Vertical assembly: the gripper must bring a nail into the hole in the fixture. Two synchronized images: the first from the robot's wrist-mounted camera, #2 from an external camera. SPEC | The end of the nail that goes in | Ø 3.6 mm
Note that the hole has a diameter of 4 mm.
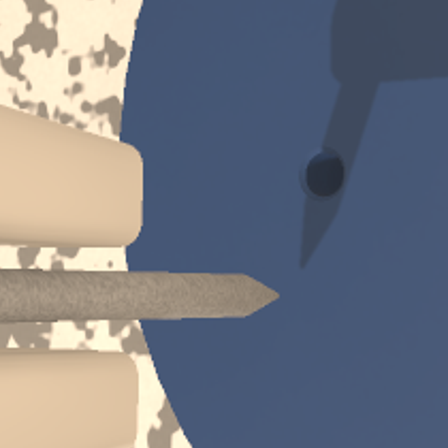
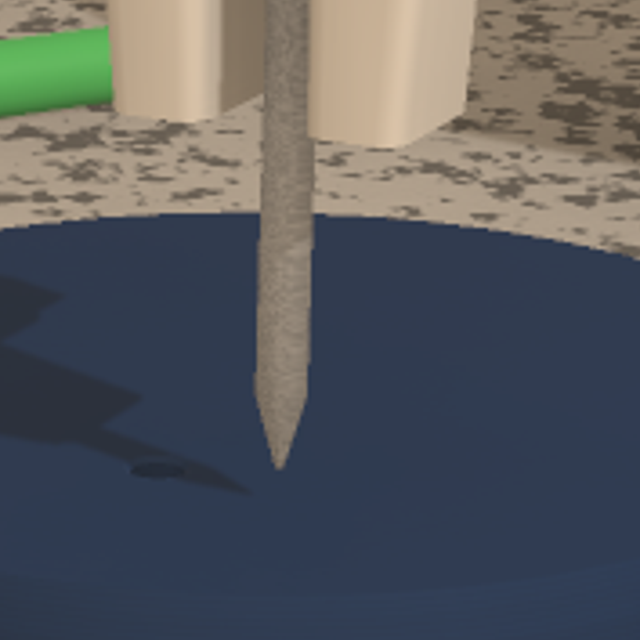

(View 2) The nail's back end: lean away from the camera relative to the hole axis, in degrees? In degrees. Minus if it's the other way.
0
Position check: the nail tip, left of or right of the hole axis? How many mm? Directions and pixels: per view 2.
Right, 8.6 mm
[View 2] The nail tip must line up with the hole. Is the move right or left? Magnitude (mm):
Left, 8.6 mm
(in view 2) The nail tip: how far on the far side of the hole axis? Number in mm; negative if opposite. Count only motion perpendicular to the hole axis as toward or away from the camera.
-7.4
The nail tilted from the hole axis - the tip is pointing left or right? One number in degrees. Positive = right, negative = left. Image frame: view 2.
-1
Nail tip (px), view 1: [276, 295]
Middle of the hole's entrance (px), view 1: [321, 173]
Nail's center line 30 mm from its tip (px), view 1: [34, 295]
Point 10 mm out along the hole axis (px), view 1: [258, 162]
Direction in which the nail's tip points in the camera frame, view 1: [0.47, 0.01, 0.88]
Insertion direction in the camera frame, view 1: [0.47, 0.02, 0.88]
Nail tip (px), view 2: [279, 467]
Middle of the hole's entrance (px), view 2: [157, 466]
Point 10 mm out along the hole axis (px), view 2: [158, 334]
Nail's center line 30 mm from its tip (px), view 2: [291, 49]
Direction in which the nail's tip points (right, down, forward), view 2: [-0.02, 0.96, 0.28]
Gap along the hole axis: 2.7 mm
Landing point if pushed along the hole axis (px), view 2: [278, 503]
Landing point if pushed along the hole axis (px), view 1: [292, 296]
